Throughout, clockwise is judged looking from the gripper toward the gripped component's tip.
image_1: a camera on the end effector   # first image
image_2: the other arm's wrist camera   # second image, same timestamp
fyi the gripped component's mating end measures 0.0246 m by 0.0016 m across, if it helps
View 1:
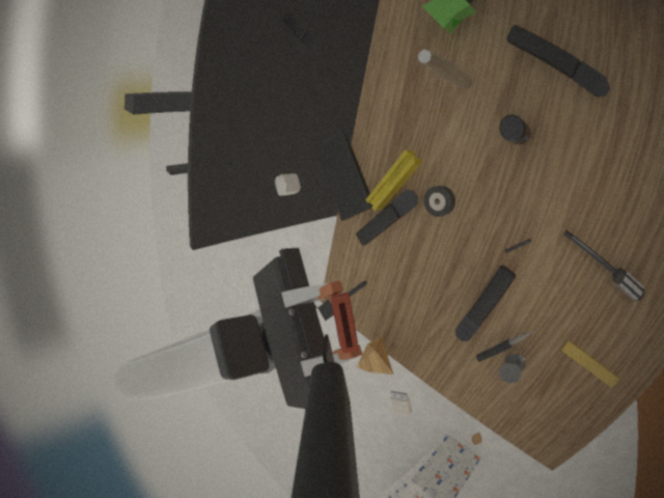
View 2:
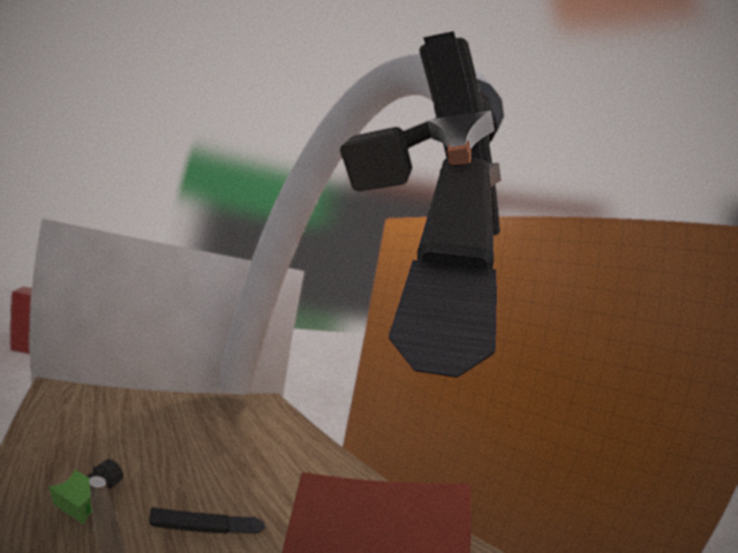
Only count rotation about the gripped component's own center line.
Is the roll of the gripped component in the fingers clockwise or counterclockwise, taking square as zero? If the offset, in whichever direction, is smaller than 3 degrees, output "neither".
counterclockwise
